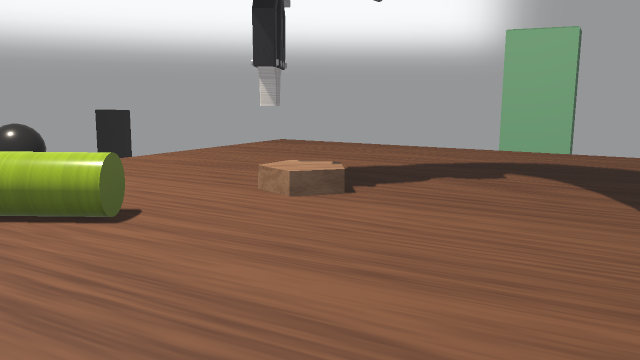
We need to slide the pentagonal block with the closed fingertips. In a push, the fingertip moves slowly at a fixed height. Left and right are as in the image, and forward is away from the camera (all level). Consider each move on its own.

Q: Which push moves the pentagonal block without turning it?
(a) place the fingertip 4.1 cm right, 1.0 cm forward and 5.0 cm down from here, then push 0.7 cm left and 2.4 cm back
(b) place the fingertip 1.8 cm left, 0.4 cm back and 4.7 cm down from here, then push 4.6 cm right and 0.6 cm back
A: (a)

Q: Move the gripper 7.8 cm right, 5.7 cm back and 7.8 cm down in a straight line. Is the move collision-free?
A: No

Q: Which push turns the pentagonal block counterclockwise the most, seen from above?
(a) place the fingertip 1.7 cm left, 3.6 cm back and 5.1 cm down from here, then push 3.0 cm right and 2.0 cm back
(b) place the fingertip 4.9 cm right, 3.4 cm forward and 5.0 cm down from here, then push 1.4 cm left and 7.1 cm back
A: (a)
